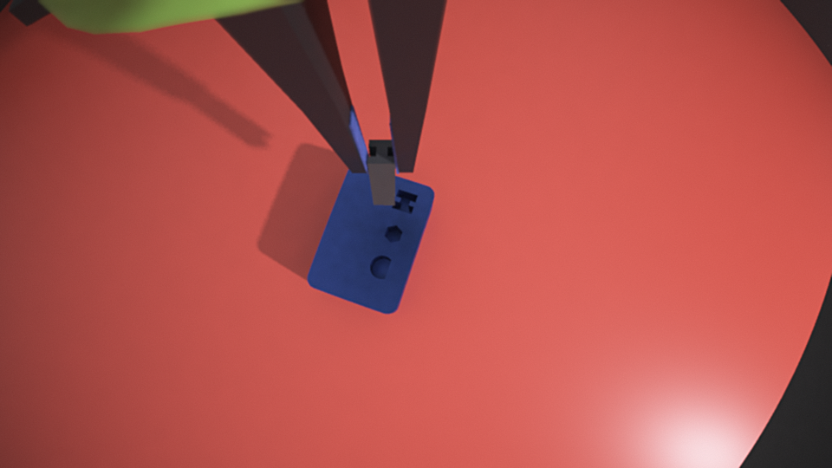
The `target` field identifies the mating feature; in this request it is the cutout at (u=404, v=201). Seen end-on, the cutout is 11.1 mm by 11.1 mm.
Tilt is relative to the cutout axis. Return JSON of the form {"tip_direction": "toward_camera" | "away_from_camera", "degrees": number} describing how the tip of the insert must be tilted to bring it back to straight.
{"tip_direction": "away_from_camera", "degrees": 3}
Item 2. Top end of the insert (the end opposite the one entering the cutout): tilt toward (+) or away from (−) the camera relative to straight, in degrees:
-3°
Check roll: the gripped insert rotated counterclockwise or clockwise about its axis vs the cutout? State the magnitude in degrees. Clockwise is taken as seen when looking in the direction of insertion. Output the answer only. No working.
Counterclockwise, 19 degrees
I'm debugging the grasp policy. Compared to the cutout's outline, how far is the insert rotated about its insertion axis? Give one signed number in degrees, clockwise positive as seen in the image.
-19°
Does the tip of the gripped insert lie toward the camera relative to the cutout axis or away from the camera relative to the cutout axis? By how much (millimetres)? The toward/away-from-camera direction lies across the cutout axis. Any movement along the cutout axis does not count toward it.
Toward, 4 mm
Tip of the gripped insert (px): (384, 195)
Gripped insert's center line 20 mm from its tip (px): (383, 178)
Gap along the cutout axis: 28 mm
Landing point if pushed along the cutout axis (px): (387, 210)
